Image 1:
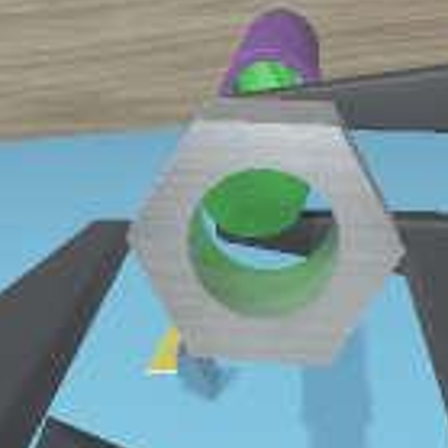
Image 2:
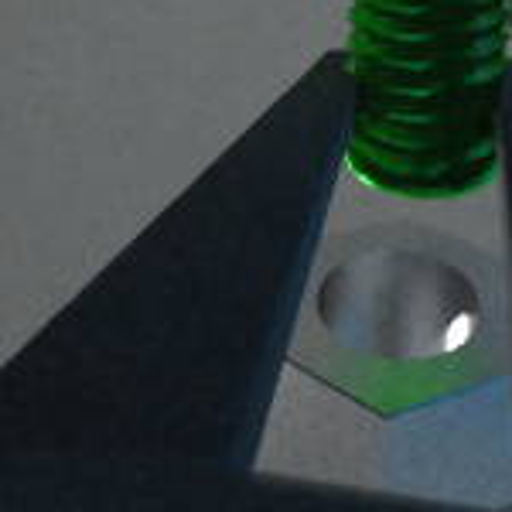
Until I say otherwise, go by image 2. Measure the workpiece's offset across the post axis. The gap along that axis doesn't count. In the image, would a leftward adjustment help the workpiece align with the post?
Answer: No
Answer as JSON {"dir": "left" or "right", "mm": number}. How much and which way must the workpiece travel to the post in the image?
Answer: {"dir": "right", "mm": 3.1}
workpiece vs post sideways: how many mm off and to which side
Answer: 3.1 mm, left
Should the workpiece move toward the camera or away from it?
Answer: away
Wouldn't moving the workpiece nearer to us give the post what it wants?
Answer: No
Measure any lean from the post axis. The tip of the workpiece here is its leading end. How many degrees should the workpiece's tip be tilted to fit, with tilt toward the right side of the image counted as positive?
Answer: -2°
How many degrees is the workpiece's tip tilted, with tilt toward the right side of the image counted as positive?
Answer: 2°
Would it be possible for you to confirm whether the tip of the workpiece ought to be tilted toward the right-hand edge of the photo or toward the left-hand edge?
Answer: It ought to be tilted toward the left-hand edge.
